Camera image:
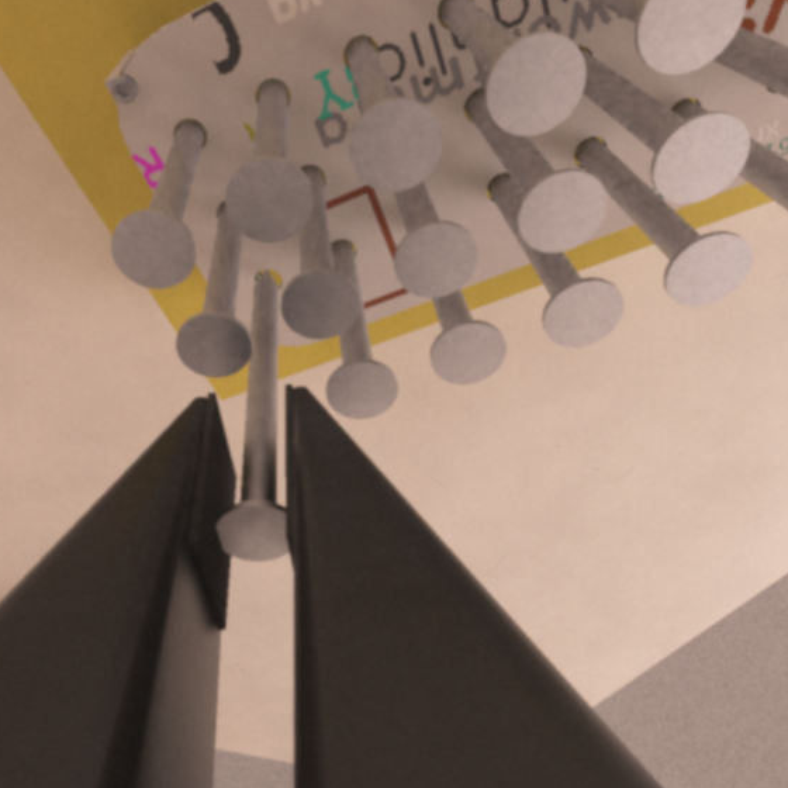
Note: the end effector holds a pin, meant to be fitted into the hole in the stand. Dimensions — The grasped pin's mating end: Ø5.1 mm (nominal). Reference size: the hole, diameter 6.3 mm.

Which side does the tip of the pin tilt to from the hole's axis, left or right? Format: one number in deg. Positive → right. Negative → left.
0
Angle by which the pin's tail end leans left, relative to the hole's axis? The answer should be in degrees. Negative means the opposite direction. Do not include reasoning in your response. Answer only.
0
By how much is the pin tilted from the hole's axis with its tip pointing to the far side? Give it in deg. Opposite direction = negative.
0
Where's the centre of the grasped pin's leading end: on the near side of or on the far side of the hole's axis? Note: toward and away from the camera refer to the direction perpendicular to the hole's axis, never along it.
near side
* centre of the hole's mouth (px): (268, 282)
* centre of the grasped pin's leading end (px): (266, 271)
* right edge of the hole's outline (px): (282, 282)
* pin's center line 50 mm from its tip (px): (261, 428)
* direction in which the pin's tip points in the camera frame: [-0.02, -0.62, 0.78]
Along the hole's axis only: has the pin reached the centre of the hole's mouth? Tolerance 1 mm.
yes
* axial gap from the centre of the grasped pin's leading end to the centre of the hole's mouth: 0.2 mm
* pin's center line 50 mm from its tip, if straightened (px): (261, 428)
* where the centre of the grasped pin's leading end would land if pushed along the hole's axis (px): (266, 270)
